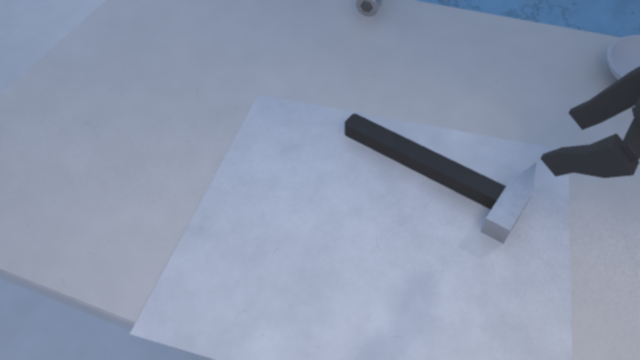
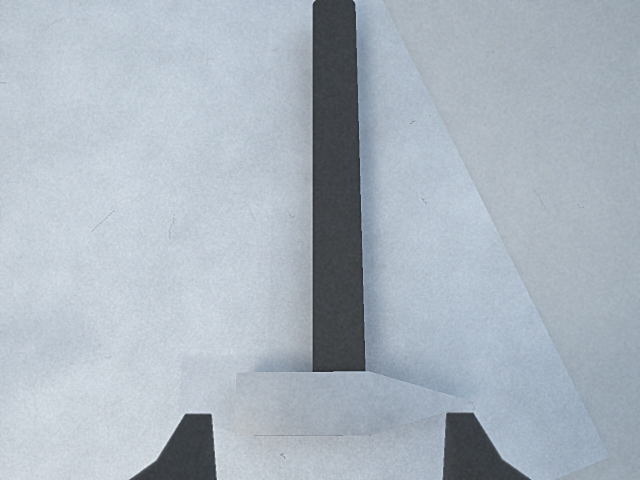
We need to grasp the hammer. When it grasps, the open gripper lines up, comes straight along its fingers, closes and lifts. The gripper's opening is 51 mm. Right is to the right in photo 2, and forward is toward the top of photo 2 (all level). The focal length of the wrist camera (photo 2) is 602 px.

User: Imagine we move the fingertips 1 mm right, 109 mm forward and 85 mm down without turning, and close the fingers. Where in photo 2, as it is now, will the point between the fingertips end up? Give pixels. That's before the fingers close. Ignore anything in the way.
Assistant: [332, 166]

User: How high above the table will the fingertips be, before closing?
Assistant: 22 mm

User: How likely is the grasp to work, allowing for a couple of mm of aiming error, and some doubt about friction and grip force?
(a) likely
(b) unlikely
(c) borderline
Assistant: c

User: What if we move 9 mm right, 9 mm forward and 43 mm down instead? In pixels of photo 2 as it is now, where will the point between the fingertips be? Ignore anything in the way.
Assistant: [359, 415]
